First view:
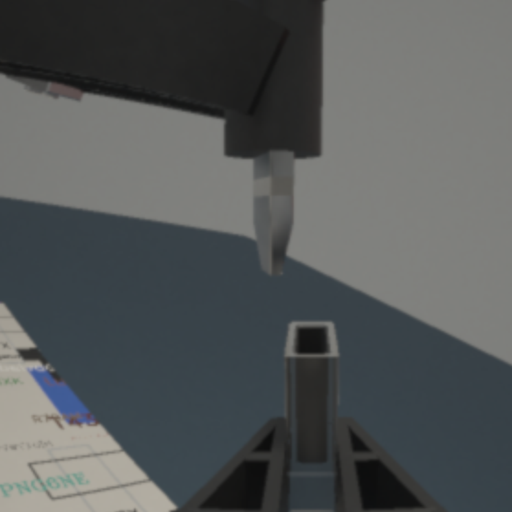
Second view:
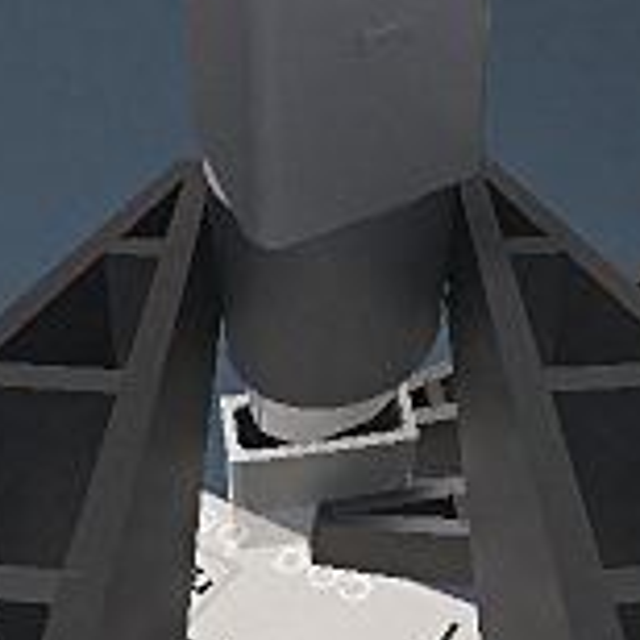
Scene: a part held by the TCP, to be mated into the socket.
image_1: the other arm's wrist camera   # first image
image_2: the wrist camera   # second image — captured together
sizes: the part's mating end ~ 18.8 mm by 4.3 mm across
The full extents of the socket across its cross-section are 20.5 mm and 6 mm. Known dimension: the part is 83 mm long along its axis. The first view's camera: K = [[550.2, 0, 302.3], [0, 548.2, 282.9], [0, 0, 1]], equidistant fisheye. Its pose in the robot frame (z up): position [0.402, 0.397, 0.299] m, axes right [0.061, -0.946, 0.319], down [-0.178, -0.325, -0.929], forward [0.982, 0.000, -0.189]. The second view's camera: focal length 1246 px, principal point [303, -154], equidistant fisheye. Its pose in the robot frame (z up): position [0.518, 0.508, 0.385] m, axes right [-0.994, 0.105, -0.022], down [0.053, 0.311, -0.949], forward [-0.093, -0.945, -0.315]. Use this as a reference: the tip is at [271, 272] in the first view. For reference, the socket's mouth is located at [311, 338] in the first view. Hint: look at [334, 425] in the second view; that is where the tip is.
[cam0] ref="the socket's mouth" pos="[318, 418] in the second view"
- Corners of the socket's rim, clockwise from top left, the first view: [297, 325], [325, 325], [328, 353], [294, 353]
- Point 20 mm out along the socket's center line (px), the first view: [311, 237]
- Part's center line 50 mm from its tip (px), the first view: [275, 18]
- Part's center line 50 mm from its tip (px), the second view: [334, 159]
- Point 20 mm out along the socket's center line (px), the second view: [322, 342]
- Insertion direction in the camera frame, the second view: [-0.01, 0.80, 0.61]
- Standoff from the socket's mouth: 13.3 mm
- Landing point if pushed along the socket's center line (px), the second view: [330, 471]
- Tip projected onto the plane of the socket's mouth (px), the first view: [272, 338]

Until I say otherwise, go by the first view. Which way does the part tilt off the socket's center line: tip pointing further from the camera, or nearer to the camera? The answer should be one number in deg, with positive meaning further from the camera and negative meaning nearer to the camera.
-2

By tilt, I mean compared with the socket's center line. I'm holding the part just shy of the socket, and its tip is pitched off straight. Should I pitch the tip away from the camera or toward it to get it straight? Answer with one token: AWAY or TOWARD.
AWAY

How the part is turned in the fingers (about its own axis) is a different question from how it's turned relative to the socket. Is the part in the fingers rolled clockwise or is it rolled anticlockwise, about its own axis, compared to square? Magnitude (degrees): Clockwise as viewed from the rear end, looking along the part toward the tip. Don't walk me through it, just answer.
Anticlockwise, 25°

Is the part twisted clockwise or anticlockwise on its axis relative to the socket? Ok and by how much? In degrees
Anticlockwise, 15°

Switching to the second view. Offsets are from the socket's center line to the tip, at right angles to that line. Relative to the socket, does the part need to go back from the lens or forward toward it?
Back from the lens, 7.5 mm.
